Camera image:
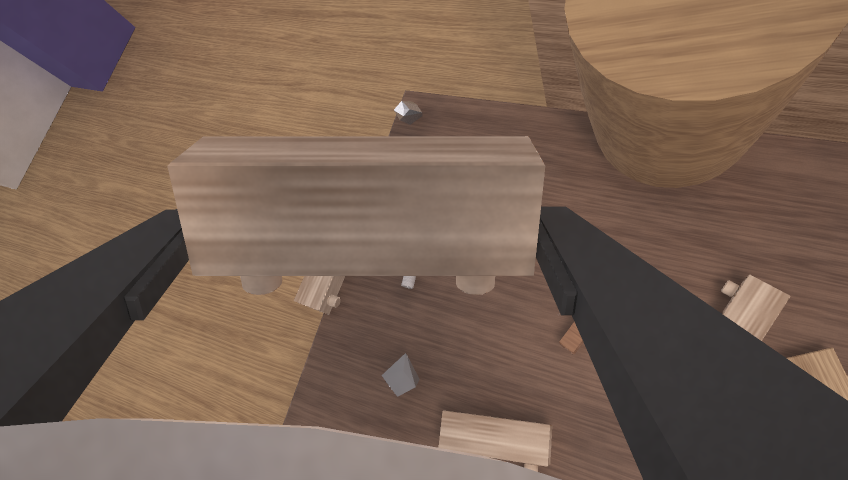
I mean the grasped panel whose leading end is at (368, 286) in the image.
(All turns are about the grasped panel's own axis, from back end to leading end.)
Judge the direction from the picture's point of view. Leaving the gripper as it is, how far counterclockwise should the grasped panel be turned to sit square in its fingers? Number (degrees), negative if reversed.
2
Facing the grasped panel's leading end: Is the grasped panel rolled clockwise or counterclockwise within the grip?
counterclockwise
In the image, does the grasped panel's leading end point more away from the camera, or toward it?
away
